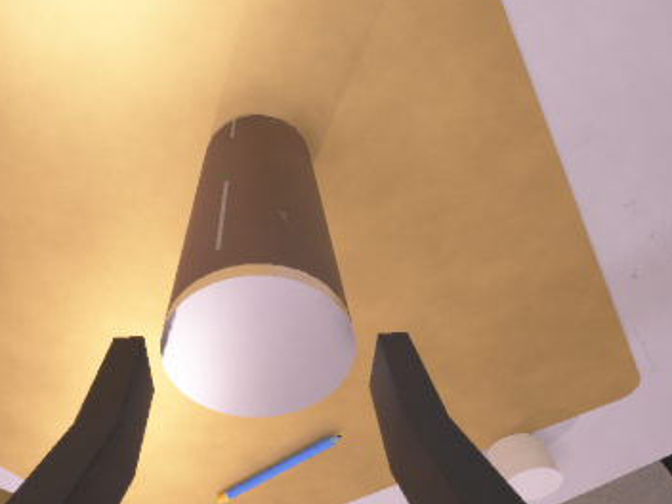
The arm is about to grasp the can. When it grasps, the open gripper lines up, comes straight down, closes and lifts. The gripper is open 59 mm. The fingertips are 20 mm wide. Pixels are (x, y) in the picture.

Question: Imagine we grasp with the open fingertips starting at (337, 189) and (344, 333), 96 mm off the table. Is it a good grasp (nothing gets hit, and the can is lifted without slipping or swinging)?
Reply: No.
